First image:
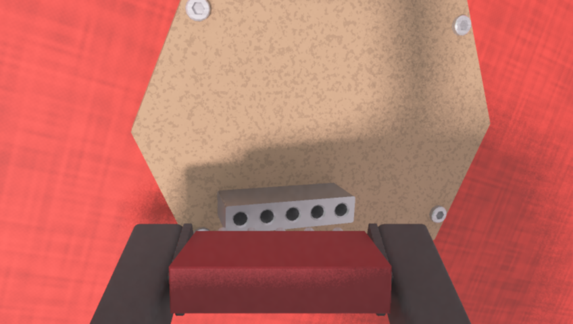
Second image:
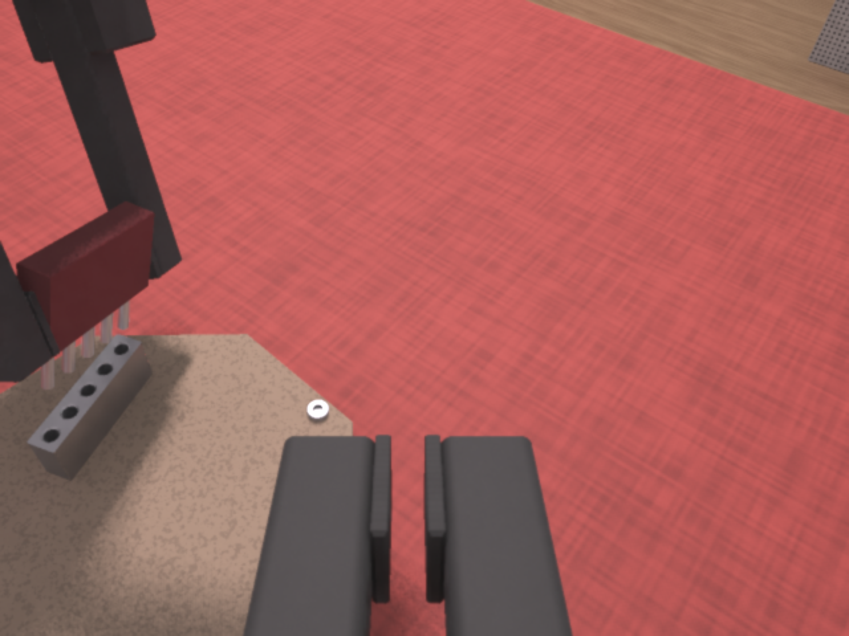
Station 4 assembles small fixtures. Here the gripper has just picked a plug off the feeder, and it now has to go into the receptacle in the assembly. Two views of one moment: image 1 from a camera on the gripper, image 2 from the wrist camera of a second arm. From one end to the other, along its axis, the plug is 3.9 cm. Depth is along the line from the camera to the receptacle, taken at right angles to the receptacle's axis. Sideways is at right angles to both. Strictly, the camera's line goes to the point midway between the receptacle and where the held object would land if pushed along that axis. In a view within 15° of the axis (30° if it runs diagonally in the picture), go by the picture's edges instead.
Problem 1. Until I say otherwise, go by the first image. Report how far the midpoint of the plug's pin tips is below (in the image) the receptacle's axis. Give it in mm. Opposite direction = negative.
2
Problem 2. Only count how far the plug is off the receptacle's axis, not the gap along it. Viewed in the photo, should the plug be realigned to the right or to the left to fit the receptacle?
Right
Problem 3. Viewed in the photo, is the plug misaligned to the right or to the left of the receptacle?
Left
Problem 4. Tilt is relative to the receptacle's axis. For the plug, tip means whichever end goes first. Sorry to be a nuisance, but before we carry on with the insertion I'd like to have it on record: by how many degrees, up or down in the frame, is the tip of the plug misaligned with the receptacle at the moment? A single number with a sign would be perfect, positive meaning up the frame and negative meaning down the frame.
-9°
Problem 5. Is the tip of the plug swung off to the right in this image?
Yes.
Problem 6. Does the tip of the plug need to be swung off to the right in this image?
No.
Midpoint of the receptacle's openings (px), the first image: x=293, y=214
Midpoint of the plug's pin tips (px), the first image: x=280, y=232
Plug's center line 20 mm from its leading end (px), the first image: x=280, y=256
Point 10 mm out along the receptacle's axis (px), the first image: x=305, y=227
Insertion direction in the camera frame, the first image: [-0.30, -0.23, 0.93]
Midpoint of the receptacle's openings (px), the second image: x=87, y=389
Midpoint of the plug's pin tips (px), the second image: x=87, y=354
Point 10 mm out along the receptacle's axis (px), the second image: x=76, y=367
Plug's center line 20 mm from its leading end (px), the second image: x=89, y=296
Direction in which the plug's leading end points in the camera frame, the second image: [-0.26, 0.79, 0.55]
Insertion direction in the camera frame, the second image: [-0.03, 0.66, 0.75]
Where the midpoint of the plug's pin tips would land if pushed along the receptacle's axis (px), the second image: x=95, y=370
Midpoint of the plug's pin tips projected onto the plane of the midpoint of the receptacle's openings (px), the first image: x=272, y=222
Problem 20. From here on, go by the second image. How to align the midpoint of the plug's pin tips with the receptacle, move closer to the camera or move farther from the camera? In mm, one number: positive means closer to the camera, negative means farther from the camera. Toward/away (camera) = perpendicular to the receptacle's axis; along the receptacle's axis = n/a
5
